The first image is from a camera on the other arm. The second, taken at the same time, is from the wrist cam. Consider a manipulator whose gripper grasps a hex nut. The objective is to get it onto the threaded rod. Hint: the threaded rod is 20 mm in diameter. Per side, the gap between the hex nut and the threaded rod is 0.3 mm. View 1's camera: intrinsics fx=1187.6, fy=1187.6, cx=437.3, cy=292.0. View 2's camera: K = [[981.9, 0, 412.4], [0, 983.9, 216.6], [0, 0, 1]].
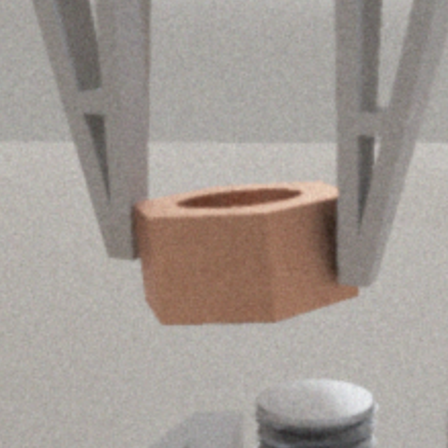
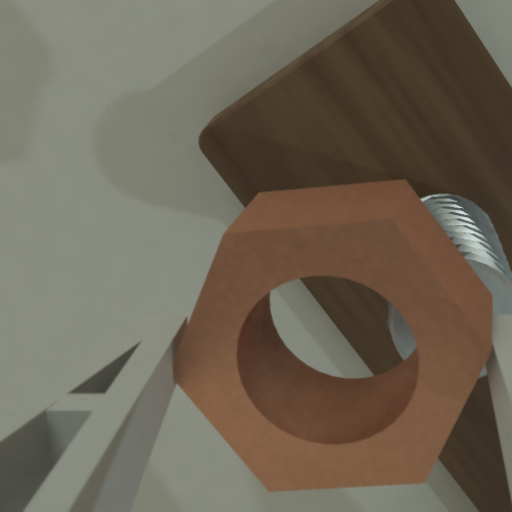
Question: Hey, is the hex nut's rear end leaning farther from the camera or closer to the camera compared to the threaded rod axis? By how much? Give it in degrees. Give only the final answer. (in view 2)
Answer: closer, 1°
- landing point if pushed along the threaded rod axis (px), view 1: [250, 371]
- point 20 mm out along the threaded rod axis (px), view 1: [317, 276]
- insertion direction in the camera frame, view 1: [-0.04, 0.96, 0.26]
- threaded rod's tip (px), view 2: [456, 323]
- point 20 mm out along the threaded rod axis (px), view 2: [468, 388]
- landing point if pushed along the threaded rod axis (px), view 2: [351, 271]
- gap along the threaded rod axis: 12.5 mm
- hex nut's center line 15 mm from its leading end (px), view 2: [330, 354]

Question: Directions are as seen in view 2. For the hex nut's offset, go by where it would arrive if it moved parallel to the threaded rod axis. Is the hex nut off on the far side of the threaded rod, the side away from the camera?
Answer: No

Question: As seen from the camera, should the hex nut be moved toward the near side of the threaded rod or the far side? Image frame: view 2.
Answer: far
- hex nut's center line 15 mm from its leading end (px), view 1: [241, 210]
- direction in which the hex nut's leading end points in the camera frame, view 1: [0.07, 0.97, 0.23]
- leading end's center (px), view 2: [349, 305]
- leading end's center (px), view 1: [250, 299]
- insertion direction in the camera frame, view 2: [-0.03, -0.30, 0.95]
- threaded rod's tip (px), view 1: [315, 398]

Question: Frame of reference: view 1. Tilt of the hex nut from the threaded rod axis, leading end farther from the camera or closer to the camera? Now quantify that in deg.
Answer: closer, 3°
